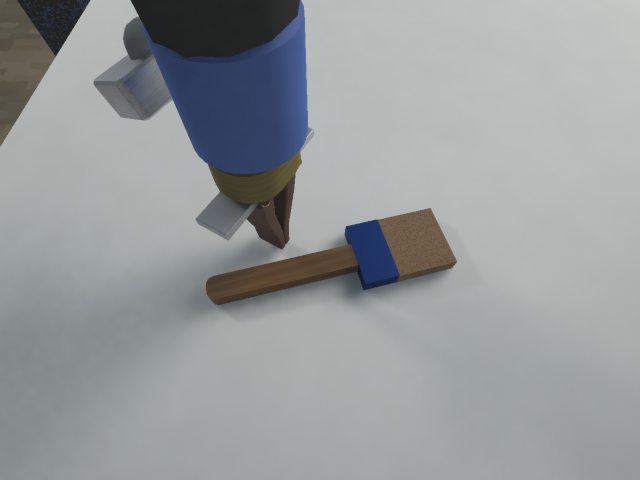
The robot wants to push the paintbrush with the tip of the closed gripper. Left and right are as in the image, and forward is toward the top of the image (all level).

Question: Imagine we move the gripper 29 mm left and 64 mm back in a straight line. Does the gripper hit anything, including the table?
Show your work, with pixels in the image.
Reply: Path of the gripper's tip: (274, 238) to (226, 319)
Height above the table: 6 mm to 6 mm
After 15 mm, a finger hits the paintbrush at (271, 262).
Answer: Yes.
